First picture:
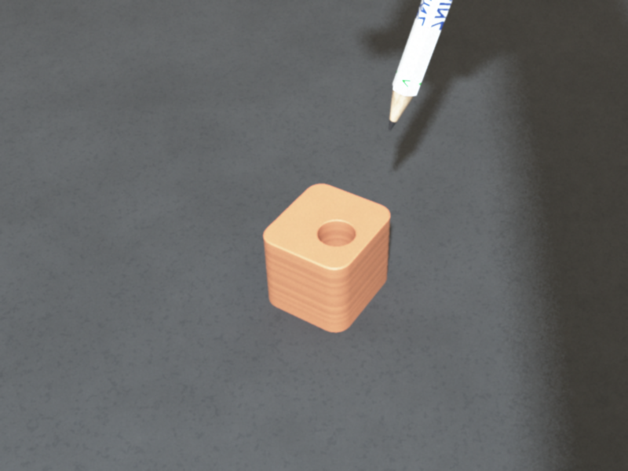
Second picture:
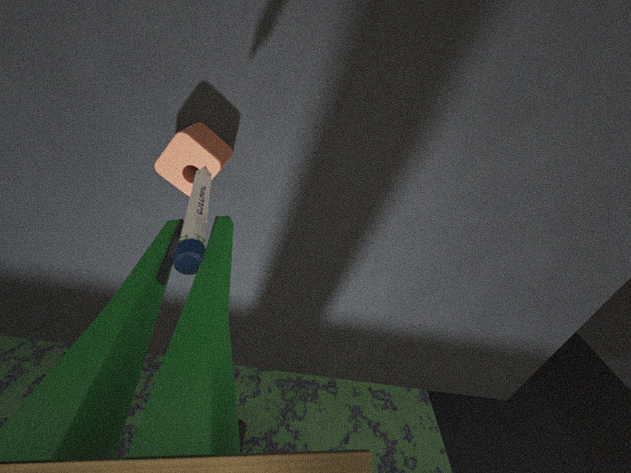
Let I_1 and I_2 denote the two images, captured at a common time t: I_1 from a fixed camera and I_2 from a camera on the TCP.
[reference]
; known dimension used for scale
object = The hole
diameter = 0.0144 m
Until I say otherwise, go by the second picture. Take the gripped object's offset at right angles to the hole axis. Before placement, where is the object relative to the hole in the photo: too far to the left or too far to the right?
It's too far to the right.

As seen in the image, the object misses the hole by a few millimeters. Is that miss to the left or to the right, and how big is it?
To the right, 24.3 mm

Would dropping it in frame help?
Yes

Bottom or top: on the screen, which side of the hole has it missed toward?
top

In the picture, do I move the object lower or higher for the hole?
Move it lower in the picture.

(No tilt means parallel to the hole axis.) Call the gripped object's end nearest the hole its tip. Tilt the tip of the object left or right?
Right

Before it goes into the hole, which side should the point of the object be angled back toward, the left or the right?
It should be angled back toward the right.
